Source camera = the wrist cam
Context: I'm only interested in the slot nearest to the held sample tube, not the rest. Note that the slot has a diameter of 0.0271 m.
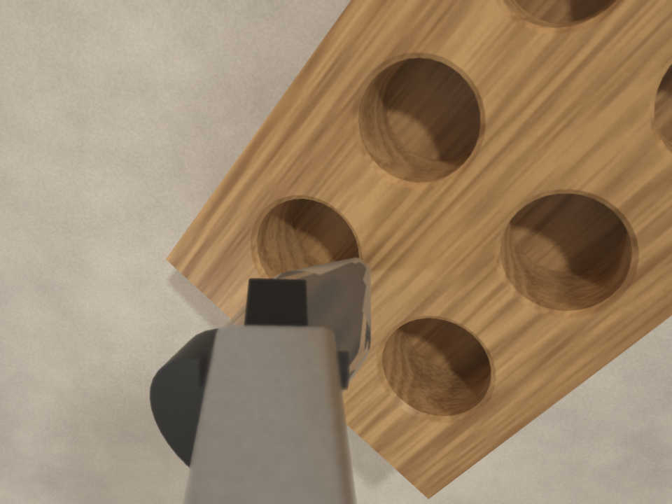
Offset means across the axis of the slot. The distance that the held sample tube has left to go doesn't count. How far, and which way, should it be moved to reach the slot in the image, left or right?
15 mm left
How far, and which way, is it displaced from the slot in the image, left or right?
15 mm right
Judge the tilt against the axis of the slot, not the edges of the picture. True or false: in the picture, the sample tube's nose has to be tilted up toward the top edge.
False
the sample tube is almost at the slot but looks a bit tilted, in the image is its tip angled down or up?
its tip is angled up.
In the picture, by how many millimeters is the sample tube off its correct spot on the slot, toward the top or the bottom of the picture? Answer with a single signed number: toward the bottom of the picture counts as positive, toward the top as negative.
+1 mm
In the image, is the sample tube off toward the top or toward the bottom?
Bottom
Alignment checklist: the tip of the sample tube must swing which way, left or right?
left
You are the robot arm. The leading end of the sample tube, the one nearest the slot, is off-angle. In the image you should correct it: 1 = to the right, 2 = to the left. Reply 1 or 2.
2
